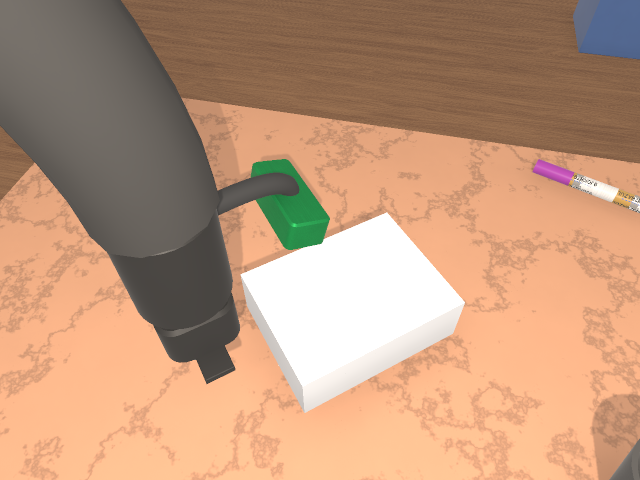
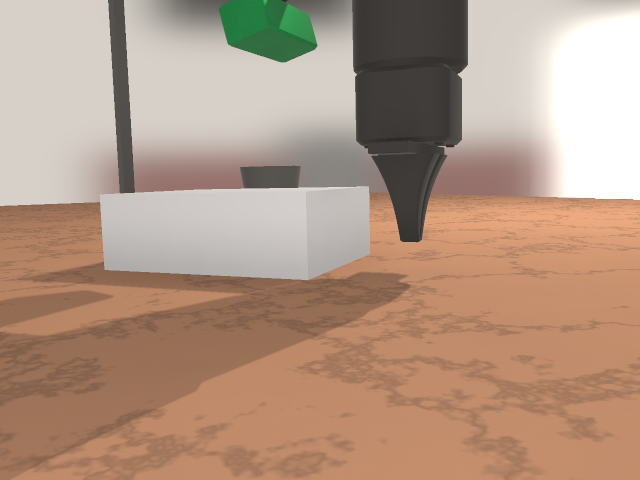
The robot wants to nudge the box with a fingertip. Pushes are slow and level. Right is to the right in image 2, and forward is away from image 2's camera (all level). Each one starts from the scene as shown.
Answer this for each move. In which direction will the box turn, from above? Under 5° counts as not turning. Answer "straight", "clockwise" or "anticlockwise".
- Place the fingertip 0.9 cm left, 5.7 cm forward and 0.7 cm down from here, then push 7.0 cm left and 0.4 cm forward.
straight
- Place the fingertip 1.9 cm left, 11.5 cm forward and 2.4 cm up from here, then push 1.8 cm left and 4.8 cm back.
clockwise
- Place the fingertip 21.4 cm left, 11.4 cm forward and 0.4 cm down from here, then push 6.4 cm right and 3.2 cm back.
straight
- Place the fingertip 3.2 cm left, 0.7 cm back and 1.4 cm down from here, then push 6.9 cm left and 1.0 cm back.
clockwise
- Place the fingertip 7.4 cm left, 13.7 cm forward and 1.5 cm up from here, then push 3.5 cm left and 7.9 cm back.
straight
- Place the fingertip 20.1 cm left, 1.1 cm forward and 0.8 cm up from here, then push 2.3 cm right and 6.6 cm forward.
clockwise
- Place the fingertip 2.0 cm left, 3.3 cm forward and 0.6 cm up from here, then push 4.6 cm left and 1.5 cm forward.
straight
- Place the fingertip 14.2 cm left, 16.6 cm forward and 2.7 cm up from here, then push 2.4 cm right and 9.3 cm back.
anticlockwise
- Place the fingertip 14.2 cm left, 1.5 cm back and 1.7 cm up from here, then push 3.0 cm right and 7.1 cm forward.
straight
